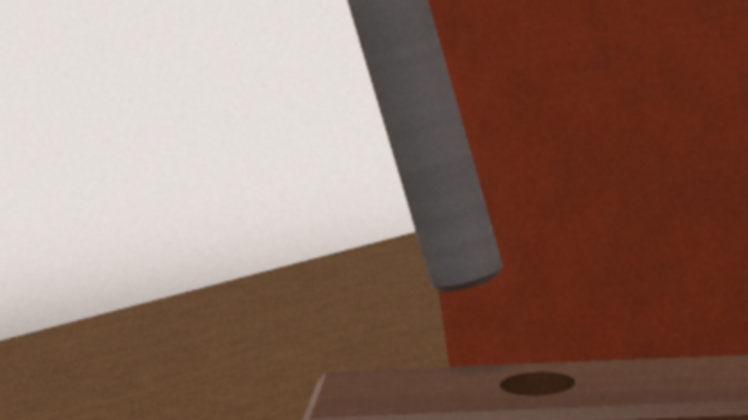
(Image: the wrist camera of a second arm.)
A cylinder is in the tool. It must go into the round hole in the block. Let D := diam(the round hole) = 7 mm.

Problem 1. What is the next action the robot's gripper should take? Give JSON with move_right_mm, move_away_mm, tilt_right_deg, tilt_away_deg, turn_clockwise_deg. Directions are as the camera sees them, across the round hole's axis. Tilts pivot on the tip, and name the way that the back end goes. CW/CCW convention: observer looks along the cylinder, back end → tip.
{"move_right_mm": 5.8, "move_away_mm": -1.7, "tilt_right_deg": 13, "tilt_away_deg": -4, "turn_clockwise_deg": 0}
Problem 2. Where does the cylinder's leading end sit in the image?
(469, 282)
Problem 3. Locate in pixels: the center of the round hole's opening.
(537, 383)
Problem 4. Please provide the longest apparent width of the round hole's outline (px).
76 px
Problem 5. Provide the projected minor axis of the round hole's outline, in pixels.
24 px
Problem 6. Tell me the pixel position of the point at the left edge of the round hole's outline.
(499, 385)
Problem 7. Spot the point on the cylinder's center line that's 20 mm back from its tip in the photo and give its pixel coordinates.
(405, 63)
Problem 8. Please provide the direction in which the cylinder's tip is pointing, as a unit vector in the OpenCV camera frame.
[0.24, 0.93, 0.29]
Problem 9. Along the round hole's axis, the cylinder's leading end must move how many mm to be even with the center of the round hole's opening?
9.4 mm
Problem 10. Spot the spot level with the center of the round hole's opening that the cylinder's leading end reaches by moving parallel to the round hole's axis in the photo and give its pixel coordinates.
(474, 380)
